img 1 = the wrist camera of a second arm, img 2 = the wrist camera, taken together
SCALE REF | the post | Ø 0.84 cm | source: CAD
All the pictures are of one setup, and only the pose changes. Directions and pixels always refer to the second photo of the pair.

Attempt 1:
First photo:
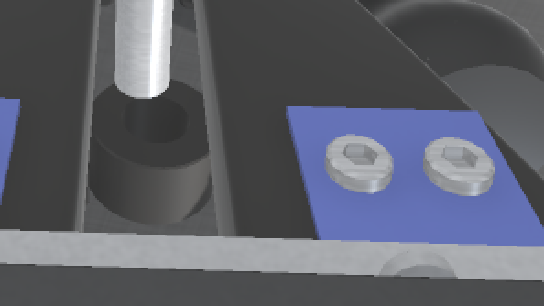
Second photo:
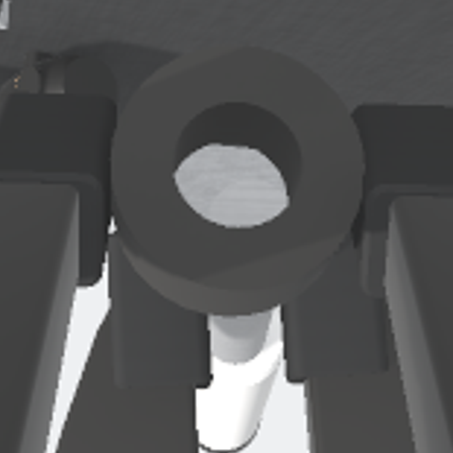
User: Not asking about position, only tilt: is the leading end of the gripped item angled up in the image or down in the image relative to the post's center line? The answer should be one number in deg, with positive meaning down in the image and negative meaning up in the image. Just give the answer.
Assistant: 0
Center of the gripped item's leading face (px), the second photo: (228, 199)
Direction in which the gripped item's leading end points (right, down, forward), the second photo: [-0.03, 0.39, 0.92]
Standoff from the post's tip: 7.8 mm

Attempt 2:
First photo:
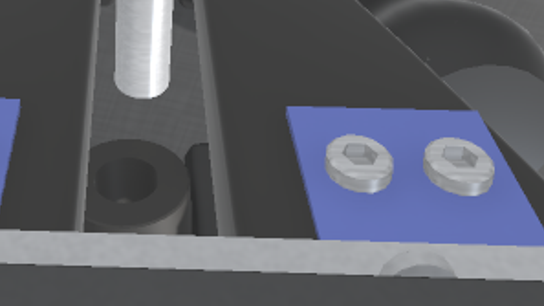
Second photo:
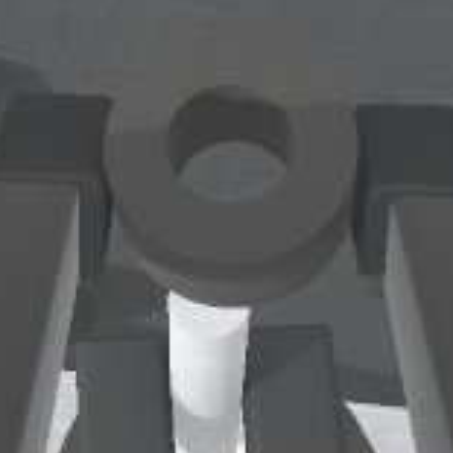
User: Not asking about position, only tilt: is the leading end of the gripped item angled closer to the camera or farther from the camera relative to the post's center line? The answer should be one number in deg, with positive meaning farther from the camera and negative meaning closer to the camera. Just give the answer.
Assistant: 5
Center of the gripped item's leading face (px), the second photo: (234, 195)
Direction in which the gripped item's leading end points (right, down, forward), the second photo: [0.07, 0.50, 0.86]
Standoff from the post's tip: 21.3 mm

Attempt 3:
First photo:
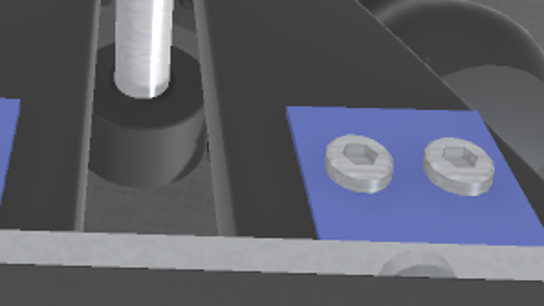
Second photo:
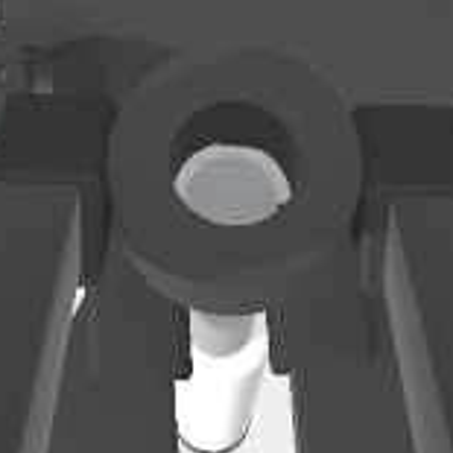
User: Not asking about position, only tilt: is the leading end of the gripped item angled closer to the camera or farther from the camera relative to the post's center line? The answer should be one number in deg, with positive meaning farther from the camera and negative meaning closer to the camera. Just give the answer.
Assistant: 0
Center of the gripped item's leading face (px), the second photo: (231, 199)
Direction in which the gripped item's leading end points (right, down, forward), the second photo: [0.02, 0.40, 0.92]
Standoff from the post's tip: 0.1 mm

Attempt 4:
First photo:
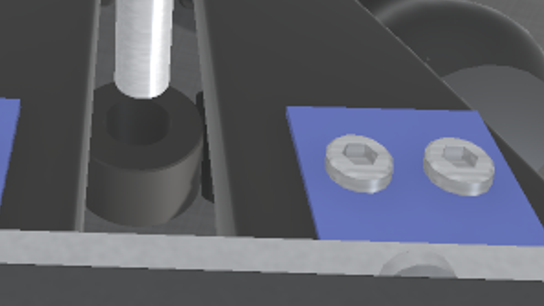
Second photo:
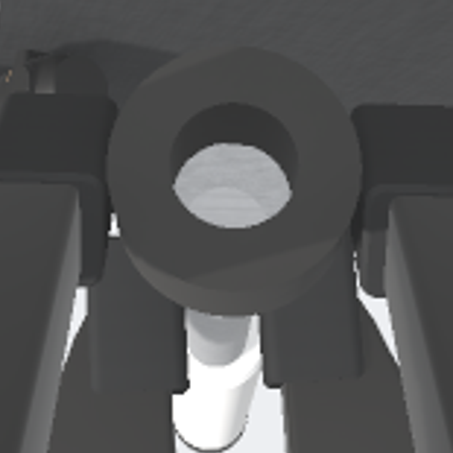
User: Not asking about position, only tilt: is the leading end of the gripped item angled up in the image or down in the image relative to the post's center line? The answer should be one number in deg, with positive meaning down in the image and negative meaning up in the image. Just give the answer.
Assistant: 0
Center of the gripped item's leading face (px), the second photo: (231, 199)
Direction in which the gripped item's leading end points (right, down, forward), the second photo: [0.02, 0.38, 0.92]
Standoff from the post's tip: 8.9 mm
